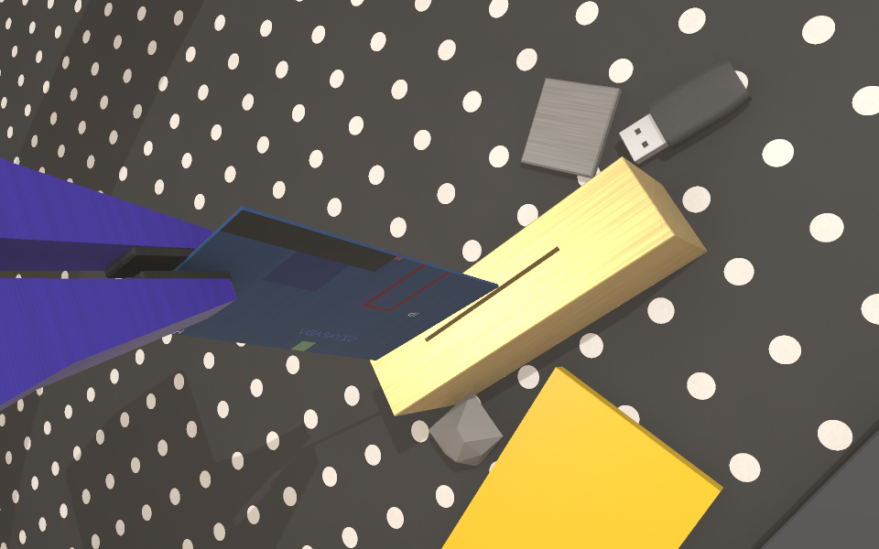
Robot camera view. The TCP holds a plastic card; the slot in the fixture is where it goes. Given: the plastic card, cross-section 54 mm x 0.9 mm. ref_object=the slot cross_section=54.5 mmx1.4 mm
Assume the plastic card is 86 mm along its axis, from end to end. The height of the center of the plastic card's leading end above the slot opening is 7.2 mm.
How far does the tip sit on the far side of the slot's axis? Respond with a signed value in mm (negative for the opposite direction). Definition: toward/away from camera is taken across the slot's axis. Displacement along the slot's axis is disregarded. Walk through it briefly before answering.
Tip at [433, 325], slot at [488, 297]
Gap along the axis ≈ 7.2 mm
Pushed straight in, it lands at [445, 325]
Its miss has a component of 41.6 px to the far side
Scale that way ≈ 2.72 px/mm
Offset = 41.6 / 2.72 = 15.3 mm
Final answer: 15.3
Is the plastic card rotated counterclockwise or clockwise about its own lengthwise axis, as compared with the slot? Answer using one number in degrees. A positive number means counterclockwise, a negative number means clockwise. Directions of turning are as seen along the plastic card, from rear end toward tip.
-6
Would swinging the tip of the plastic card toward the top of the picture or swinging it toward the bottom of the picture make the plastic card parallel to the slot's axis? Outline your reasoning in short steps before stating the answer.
Tip at [433, 325]
50 mm back along its center line: [305, 299]
If it were straight, that would be at [323, 324]
The difference has a component of 24.6 px toward the top of the picture
At about 3.94 px/mm, that's 24.6 / 3.94 = 6.2 mm
Its rear end leans asin(6.2 / 50) = 7° that way, so its tip points toward the bottom of the picture
Final answer: Up
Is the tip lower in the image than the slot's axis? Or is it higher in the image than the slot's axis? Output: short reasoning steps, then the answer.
Tip at [433, 325], slot at [488, 297]
Gap along the axis ≈ 7.2 mm
Pushed straight in, it lands at [445, 325]
Its miss has a component of 29.8 px toward the bottom of the picture
Scale that way ≈ 3.15 px/mm
Offset = 29.8 / 3.15 = 9.5 mm
Final answer: Lower
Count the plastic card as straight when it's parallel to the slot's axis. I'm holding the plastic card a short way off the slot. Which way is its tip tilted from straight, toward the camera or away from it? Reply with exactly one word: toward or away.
toward
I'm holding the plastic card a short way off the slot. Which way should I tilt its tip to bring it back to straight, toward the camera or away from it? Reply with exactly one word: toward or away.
away
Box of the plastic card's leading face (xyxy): [378, 286, 495, 359]
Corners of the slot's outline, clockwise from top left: [426, 337], [555, 247], [557, 251], [428, 341]
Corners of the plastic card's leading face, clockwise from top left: [378, 356], [495, 286], [495, 289], [379, 359]
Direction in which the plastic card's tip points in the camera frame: [0.66, 0.19, 0.73]
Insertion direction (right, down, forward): [0.54, 0.07, 0.84]
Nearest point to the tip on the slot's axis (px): [477, 296]
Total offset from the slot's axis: 18.0 mm
